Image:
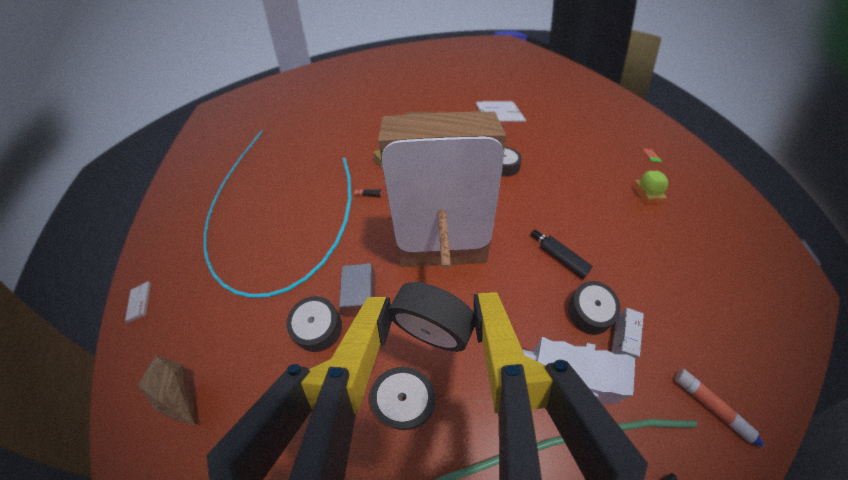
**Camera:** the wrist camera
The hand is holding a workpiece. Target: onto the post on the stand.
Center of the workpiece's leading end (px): (438, 305)
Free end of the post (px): (446, 266)
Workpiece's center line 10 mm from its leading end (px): (429, 323)
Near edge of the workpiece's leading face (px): (435, 285)
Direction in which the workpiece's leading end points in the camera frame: [0.43, -0.74, 0.52]
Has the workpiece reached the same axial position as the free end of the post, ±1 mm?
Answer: No
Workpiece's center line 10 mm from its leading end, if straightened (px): (439, 324)
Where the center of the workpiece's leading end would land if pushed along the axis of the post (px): (435, 256)
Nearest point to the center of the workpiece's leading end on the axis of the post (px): (449, 314)
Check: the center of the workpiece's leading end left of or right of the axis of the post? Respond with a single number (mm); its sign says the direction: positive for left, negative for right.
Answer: 5.1
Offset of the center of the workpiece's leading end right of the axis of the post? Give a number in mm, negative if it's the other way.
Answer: -5.1
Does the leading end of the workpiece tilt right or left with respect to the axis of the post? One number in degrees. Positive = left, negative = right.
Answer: -27
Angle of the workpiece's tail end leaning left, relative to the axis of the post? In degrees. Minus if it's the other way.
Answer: 27
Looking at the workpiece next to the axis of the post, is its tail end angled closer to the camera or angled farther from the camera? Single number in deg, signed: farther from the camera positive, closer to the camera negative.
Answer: 3
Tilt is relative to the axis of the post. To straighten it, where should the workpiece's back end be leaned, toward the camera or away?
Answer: It should be leaned toward the camera.
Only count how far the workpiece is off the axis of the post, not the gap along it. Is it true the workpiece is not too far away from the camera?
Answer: Yes
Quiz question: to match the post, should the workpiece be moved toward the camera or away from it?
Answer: Away from it
